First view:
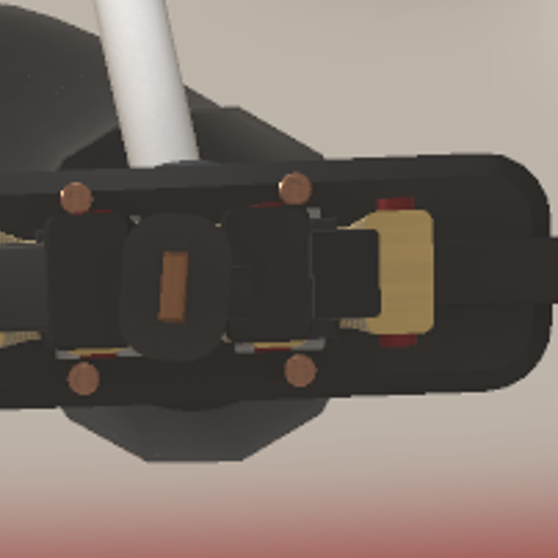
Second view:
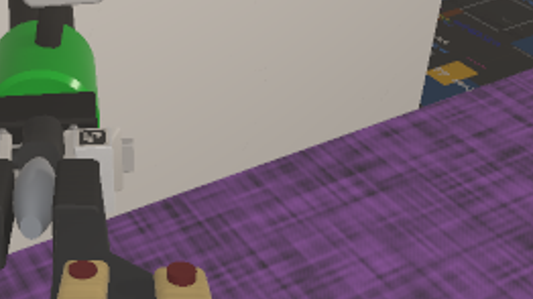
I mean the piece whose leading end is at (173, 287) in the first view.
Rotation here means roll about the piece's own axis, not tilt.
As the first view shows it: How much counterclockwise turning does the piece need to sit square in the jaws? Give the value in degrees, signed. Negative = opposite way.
+6

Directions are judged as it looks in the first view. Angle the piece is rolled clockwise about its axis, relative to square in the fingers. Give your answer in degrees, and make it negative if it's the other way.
+6

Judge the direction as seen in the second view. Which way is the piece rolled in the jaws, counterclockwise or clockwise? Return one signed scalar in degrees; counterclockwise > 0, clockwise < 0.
+6

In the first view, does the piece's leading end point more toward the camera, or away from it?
toward

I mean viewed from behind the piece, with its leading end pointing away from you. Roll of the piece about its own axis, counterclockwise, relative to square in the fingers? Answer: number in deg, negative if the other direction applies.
+6
